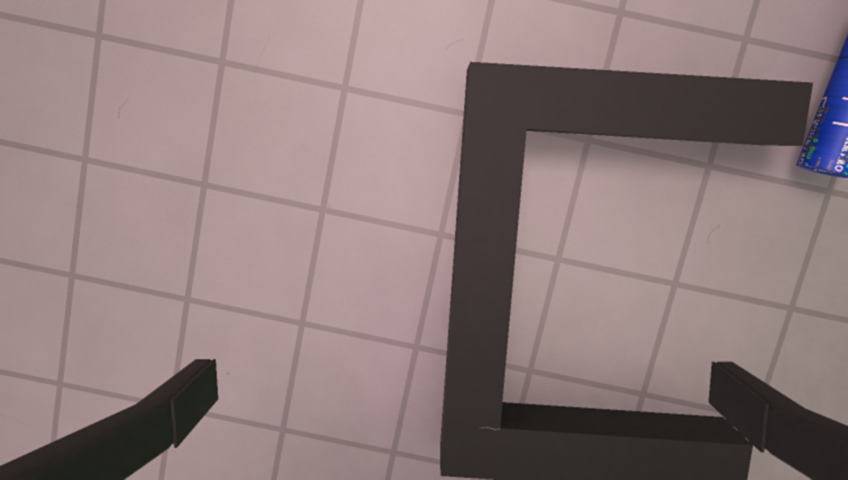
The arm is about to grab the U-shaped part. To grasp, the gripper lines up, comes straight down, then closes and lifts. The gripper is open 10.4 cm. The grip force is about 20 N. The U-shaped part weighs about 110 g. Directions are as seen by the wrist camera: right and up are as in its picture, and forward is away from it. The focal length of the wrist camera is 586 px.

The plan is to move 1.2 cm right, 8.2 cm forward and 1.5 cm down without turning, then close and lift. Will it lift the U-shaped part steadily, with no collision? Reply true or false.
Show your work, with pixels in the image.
Open fingertips: (333, 365) and (630, 367)
Their height above the table: 1.2 cm
Way in: clear.
The fingers overlap it by 0.9 cm from their tips.
Width at the pads: 1.9 cm
Once gripped, the pads press on it head-on.
Weight: about 110 g
Center of mass: (565, 281), 4.3 cm horizontally from the middle of where it's gripped
The pads can hold that.
Answer: true

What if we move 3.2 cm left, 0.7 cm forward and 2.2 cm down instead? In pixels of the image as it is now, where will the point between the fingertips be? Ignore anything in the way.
(314, 471)

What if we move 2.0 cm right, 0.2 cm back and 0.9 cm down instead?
(557, 427)
